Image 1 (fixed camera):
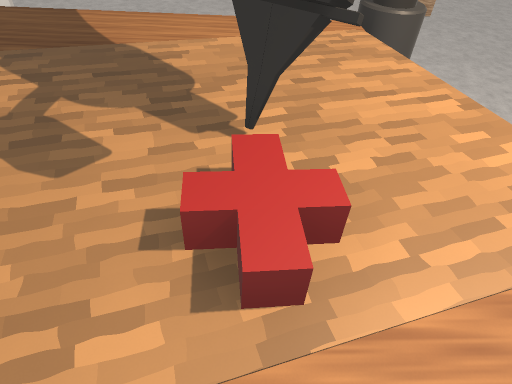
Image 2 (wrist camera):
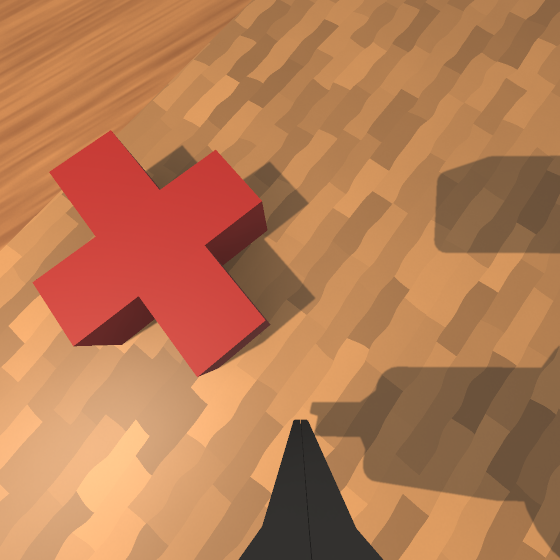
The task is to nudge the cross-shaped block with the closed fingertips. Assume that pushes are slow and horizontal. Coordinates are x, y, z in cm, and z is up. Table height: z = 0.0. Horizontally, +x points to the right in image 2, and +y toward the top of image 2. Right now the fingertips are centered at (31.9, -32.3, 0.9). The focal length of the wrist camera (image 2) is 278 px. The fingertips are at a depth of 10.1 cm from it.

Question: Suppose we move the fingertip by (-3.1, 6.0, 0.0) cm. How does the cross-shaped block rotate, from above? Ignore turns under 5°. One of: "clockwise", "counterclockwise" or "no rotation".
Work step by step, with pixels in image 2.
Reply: The push goes from (300, 423) to (223, 266).
In image 2, it goes mostly up.
The center of mass is at (166, 252). Projected to the push's height, it's at (170, 255).
The push's line passes right of the center of mass.
Pushing up, right of the center of mass, turns it counterclockwise.
Answer: counterclockwise

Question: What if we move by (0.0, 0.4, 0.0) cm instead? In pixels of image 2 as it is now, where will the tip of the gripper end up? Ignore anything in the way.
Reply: (300, 413)

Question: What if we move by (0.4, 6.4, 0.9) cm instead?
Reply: (308, 247)

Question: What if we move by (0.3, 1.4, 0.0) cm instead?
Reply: (308, 381)
